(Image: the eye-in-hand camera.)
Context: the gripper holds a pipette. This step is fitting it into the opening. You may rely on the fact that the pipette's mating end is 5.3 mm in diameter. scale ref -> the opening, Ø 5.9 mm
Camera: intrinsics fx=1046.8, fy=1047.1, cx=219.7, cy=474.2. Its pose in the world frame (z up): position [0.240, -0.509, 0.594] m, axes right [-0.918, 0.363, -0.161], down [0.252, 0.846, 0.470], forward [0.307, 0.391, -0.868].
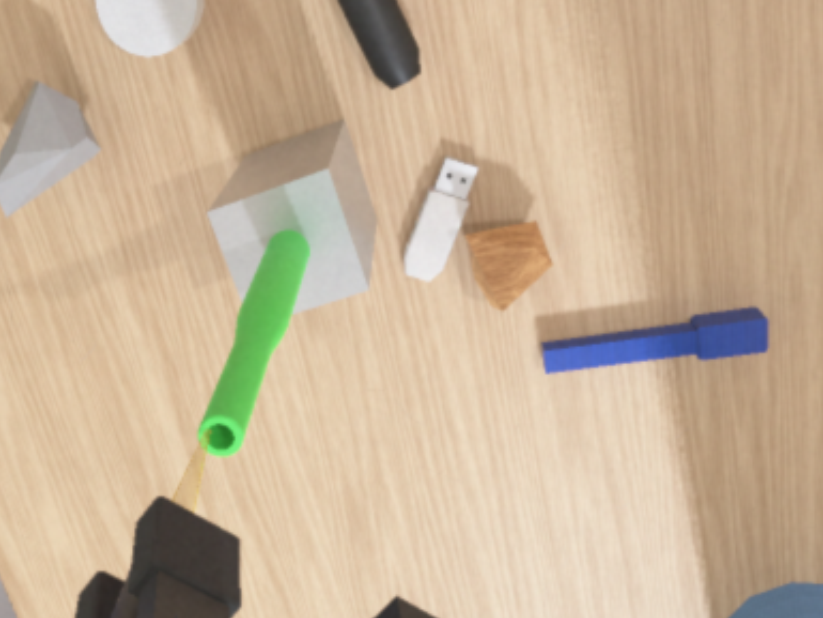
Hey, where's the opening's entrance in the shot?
(220, 437)
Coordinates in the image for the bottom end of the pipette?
(207, 431)
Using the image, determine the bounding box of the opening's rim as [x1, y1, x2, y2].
[205, 423, 234, 450]
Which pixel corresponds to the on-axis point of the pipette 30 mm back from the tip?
(185, 497)
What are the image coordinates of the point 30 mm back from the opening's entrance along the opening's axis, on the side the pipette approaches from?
(191, 513)
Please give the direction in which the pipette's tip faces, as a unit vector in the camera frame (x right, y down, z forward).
[0.11, -0.41, 0.90]
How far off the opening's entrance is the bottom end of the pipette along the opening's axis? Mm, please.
1.6 mm
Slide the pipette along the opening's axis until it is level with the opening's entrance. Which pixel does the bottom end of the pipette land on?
(209, 427)
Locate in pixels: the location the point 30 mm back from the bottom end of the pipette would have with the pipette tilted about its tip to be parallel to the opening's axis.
(177, 507)
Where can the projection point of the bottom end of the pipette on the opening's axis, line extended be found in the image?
(218, 440)
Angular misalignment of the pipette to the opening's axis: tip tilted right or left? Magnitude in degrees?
Left, 1°
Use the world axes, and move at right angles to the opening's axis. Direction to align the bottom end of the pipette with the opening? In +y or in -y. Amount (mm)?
+y, 2.6 mm
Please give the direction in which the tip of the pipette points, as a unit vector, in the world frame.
[0.07, 0.05, -1.00]
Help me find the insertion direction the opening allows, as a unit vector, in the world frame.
[0.00, 0.00, -1.00]
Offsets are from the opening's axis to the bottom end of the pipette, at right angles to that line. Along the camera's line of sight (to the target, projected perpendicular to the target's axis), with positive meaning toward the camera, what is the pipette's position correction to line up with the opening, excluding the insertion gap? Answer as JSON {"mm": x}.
{"mm": -1.1}
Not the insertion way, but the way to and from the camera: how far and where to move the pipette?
1.1 mm farther from the camera
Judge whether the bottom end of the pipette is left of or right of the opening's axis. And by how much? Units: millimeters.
Left, 2.7 mm
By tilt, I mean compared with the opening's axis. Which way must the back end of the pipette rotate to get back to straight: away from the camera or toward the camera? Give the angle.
Away from the camera, 5°
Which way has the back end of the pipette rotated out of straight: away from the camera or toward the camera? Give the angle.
Toward the camera, 5°
